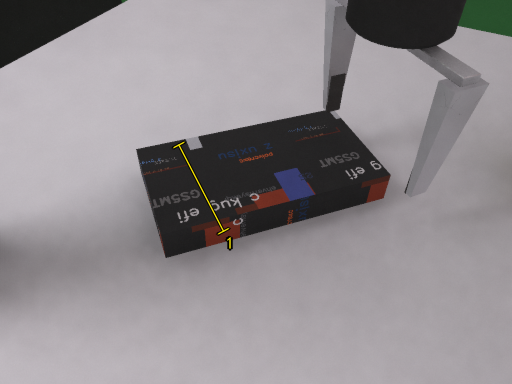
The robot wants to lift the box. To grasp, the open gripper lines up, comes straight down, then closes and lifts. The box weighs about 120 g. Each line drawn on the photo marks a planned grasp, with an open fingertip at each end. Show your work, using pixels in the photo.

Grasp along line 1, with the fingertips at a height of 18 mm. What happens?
Open fingertips: (178, 145) and (223, 231)
Way in: clear.
The fingers overlap it by 8 mm from their tips.
Width at the pads: 98 mm
Once gripped, the pads press on it head-on.
Weight: about 120 g
Center of mass: (260, 173), 52 mm horizontally from the middle of where it's gripped
The pads can hold that.
Answer: It's held firmly, and lifts cleanly.
